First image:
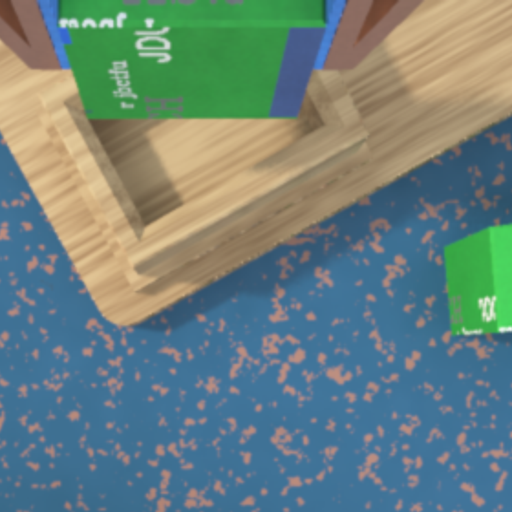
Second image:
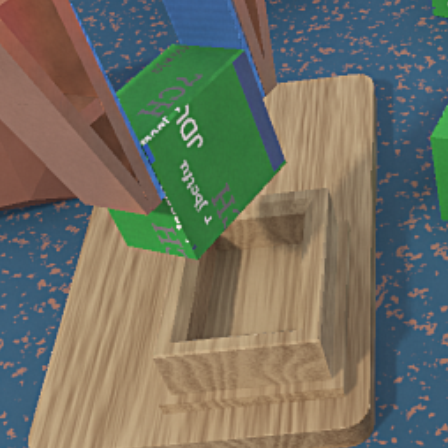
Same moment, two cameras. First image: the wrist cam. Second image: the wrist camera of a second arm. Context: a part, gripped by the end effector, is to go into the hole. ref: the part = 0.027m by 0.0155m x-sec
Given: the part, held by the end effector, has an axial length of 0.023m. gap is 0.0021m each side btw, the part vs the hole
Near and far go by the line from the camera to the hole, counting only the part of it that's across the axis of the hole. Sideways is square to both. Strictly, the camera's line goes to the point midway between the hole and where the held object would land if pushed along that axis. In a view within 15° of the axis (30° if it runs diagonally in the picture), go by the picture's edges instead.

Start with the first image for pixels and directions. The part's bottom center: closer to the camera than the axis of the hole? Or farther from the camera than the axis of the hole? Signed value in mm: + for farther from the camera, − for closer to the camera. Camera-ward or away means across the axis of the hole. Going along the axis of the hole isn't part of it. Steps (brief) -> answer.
The first image: bottom at [191, 60], hole at [203, 113]
The second image: bottom at [209, 205], hole at [245, 266]
Let g be the gap along the axis, d the offset away from the first image's camera, and s the offset to the right in the first image
s ≈ -1.3 mm
In the first image it looks 6.3 mm out along the axis: 0.29 g + 0.96 d + 0.02 s = 6.3
In the second image it looks 11.7 mm out along the axis: 0.76 g + 0.45 d + 0.47 s = 11.7
Solving: g = 15.0 mm, d = 2.1 mm
Answer: 2.1
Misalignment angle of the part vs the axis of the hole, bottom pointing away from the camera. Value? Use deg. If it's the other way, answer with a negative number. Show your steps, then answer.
Bottom at [191, 60]
10 mm back along its center line: [191, 17]
If it were straight, that would be at [189, 28]
The difference has a component of 10.5 px farther from the camera
At about 9.1 px/mm, that's 10.5 / 9.1 = 1.2 mm
Its tail end leans asin(1.2 / 10) = 7° that way, so its bottom points closer to the camera
Answer: -7
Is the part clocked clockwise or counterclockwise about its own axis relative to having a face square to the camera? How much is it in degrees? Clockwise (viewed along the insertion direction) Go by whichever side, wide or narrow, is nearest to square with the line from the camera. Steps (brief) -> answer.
Across its bottom, its midline runs from [91, 60] to [292, 60]
Square to the camera, that would run from [91, 60] to [292, 60]
So it's rolled about 0°
Answer: 0°
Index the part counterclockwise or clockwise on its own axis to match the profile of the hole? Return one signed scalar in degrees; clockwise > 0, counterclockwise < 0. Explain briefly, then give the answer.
Across its bottom, its midline runs from [91, 60] to [292, 60]
Matched to the hole, that would run from [103, 109] to [280, 12]
So it's rolled about 29° clockwise
Answer: -29
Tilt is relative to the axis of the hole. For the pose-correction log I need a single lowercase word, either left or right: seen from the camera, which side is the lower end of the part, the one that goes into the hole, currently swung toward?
left
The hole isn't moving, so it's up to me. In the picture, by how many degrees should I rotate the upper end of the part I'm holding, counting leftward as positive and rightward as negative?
2°
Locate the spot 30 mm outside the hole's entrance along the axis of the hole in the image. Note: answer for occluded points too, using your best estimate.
[201, 28]
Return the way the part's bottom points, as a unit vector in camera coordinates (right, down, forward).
[0.00, 0.00, 1.00]
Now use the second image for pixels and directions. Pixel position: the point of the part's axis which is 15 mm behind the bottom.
[176, 131]
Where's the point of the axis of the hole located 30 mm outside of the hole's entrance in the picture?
[198, 131]
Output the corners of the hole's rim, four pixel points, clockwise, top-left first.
[203, 215], [302, 205], [293, 322], [182, 333]
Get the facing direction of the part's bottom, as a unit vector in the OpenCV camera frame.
[0.21, 0.68, 0.71]
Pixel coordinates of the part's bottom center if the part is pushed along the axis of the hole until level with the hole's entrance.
[232, 268]
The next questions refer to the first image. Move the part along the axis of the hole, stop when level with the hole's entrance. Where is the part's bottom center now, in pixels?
[194, 99]
